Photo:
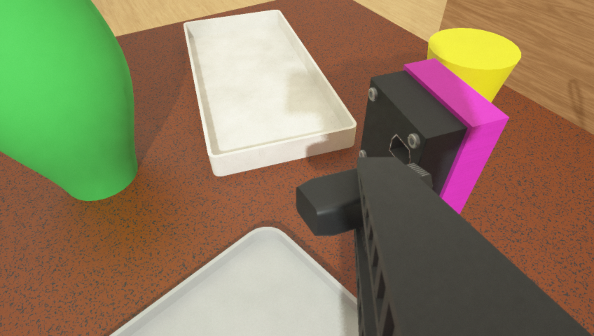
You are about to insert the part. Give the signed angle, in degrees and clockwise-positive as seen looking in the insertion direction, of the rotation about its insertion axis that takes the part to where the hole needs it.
+14°
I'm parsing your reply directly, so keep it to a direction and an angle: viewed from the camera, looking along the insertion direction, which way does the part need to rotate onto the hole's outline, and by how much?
clockwise 14°
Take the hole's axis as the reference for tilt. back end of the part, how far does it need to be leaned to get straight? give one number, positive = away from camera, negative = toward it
+8°
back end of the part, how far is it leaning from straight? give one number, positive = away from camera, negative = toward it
-8°
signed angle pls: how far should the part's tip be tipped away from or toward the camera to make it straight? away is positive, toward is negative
-8°
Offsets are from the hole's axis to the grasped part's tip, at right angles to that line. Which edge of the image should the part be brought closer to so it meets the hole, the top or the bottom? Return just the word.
top
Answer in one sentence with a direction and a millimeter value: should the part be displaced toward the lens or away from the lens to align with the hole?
It should be displaced 12.5 mm away from the lens.
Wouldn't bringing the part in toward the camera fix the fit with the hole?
No
